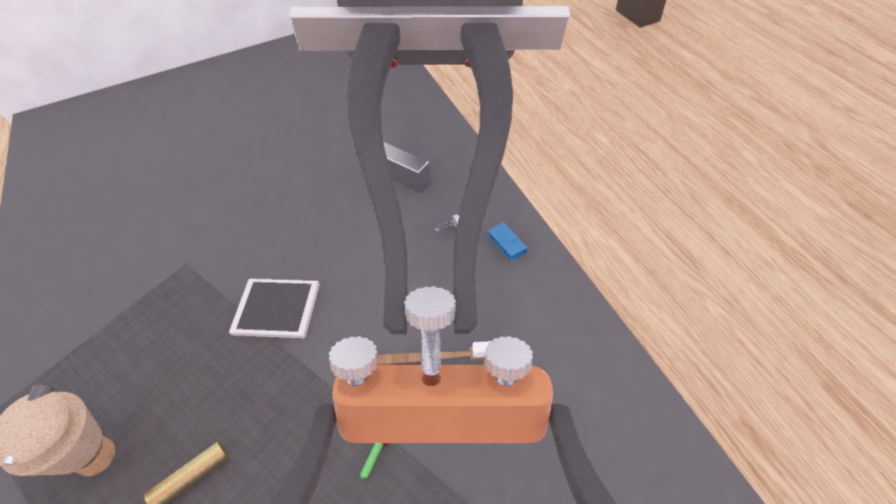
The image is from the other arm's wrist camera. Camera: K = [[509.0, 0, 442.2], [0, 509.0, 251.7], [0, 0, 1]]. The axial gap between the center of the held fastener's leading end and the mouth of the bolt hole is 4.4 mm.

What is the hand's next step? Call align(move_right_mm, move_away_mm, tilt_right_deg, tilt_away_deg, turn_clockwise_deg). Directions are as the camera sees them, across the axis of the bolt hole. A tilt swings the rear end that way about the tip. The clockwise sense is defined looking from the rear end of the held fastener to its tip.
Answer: align(0.0, 0.0, 0, 0, 0)
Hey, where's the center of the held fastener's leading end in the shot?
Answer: (431, 368)
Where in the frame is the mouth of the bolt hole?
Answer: (431, 378)
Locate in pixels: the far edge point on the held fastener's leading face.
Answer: (431, 361)
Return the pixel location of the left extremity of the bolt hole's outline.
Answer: (421, 378)
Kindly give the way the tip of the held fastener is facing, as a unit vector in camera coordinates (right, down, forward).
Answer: [0.00, 0.84, 0.53]
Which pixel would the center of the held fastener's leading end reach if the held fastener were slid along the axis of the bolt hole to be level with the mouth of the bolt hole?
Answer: (431, 378)
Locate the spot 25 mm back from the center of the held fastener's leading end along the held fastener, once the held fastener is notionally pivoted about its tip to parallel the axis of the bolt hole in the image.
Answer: (430, 304)
